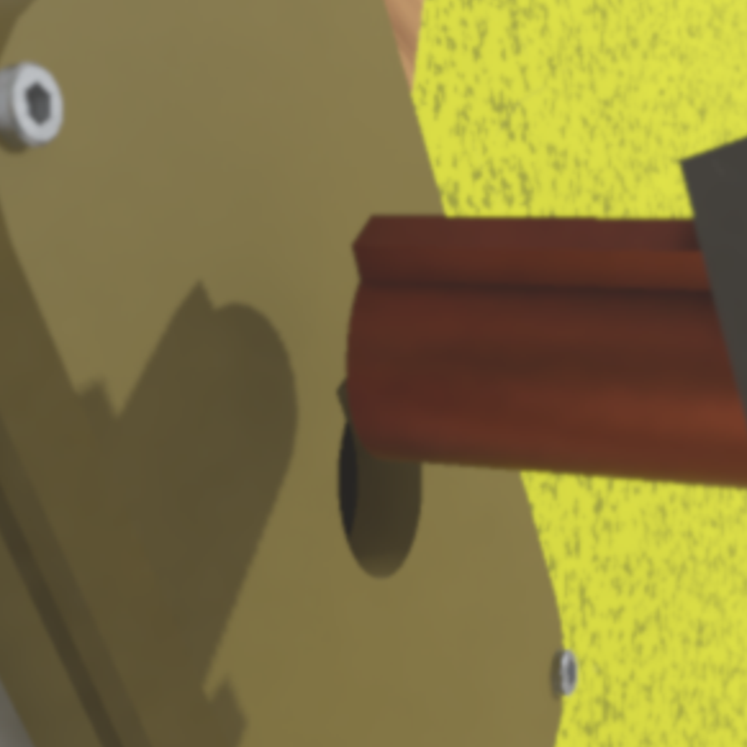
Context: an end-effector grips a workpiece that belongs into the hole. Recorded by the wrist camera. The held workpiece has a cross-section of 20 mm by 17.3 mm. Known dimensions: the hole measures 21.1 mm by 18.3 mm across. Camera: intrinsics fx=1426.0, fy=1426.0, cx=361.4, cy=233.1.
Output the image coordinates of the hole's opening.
x=382, y=479
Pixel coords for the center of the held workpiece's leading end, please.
x=390, y=350
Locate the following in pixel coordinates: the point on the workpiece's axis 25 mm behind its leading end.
x=707, y=366
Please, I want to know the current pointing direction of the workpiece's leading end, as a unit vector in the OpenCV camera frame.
[-0.92, -0.01, 0.40]
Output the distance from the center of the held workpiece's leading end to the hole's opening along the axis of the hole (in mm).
10.7 mm
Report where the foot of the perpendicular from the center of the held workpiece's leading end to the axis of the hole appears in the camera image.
x=487, y=479
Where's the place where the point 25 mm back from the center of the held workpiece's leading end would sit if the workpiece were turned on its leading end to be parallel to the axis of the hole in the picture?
x=702, y=335
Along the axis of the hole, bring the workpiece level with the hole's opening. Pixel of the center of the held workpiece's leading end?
x=274, y=356
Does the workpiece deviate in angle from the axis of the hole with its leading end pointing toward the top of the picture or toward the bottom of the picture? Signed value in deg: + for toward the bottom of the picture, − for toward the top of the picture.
-5
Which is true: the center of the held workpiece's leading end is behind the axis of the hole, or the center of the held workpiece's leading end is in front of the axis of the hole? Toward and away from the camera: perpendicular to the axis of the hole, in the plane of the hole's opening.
in front
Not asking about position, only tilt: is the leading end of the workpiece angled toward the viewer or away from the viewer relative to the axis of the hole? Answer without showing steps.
toward
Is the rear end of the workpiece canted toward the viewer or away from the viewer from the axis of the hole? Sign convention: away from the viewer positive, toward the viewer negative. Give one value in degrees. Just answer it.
3
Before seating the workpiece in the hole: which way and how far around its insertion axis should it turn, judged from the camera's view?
clockwise 3°
